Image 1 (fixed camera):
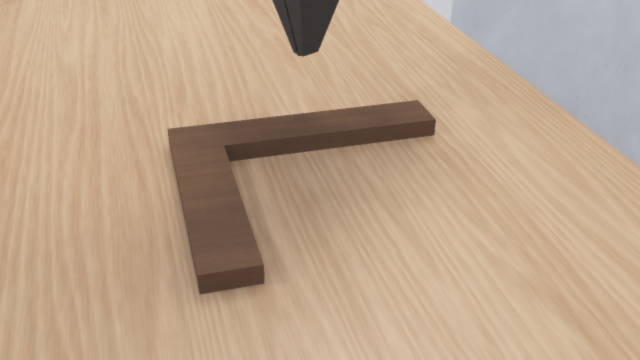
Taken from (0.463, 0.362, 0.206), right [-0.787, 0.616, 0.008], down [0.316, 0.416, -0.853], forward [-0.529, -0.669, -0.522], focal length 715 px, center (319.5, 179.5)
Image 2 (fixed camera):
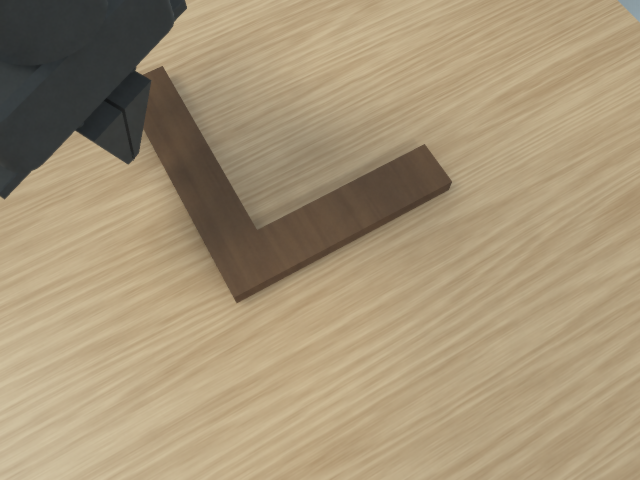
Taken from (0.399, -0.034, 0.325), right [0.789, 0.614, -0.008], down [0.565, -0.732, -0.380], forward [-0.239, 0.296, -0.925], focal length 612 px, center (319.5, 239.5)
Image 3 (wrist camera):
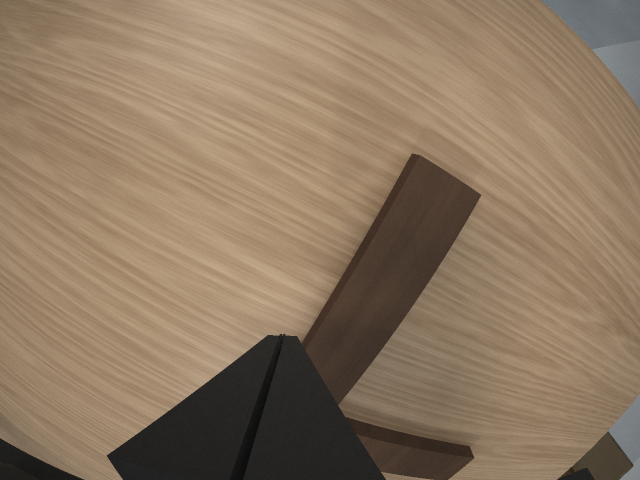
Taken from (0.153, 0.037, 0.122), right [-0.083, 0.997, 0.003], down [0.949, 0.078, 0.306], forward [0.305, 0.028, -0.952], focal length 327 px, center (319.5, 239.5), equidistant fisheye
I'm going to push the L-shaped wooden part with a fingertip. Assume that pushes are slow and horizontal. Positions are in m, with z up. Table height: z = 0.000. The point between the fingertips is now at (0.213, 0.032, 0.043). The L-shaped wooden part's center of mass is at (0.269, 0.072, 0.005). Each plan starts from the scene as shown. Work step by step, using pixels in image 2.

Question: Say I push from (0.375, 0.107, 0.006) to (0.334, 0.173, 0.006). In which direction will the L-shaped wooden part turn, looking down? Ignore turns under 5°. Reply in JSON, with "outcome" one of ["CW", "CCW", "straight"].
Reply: Center of mass: (261, 190)
Path: (446, 248) to (449, 130)
Looking along the push, its line passes 0.108 m right of the center of mass.
Pushing on the right turns it counterclockwise.
Answer: {"outcome": "CCW"}

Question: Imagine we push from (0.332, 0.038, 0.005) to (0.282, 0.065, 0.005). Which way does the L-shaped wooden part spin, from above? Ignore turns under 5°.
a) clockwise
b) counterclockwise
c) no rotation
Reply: Center of mass: (261, 190)
Path: (309, 297) to (270, 211)
The line of the push goes through the center of mass.
That leaves almost no lever to turn it.
Answer: c

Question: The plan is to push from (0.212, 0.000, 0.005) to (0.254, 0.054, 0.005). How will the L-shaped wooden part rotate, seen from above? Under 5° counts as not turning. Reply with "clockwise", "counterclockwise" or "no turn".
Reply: Center of mass: (261, 190)
Path: (104, 225) to (221, 197)
Looking along the push, its line passes 0.001 m left of the center of mass.
That leaves almost no lever to turn it.
Answer: no turn

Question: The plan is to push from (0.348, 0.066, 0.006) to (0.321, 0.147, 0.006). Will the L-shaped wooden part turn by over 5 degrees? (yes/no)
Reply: Center of mass: (261, 190)
Path: (364, 275) to (408, 148)
Looking along the push, its line passes 0.073 m right of the center of mass.
Pushing on the right turns it counterclockwise.
Answer: yes

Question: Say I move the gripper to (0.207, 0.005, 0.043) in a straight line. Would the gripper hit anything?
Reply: Path of the gripper's tip: (125, 154) to (79, 183)
Height above the table: 0.043 m to 0.043 m
Nothing is in the way.
Answer: No.

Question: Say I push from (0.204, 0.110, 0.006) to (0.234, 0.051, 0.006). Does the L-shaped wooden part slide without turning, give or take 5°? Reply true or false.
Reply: Center of mass: (261, 190)
Path: (220, 90) to (192, 182)
Looking along the push, its line passes 0.041 m right of the center of mass.
Pushing on the right turns it counterclockwise.
Answer: false
